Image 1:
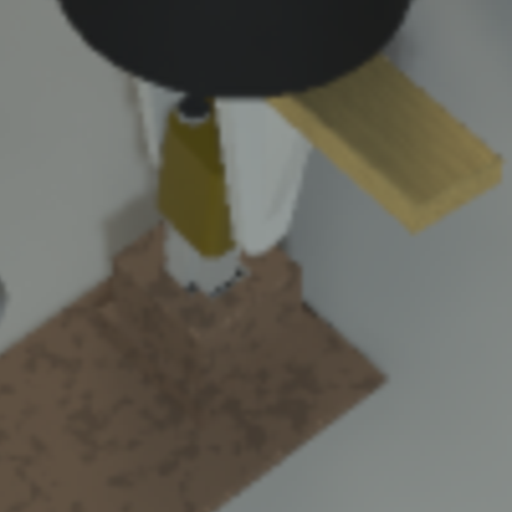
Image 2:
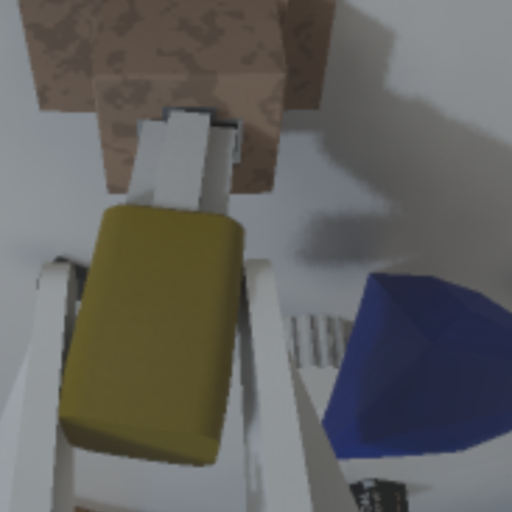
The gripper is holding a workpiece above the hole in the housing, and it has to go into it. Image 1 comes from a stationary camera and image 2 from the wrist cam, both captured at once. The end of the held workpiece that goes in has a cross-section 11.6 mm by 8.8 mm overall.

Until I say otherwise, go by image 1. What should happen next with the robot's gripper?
Swing the workpiece's back end 5° left and 4° farther from the camera, pivoting on its leading end. Shift the workpiece 1.2 mm right and 1.0 mm farther from the camera. Then slide it straight in.
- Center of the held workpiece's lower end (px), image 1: x=199, y=263
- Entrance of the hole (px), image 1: x=206, y=261
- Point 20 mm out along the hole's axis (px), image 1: x=204, y=190
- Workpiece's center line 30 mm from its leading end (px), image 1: x=214, y=165
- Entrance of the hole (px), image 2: x=189, y=141
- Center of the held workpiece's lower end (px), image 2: x=189, y=140
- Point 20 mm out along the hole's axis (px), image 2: x=189, y=272
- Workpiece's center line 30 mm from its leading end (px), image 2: x=153, y=356
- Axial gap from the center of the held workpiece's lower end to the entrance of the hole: 1.1 mm
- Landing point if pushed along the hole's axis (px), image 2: x=189, y=133
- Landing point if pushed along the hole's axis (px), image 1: x=200, y=266
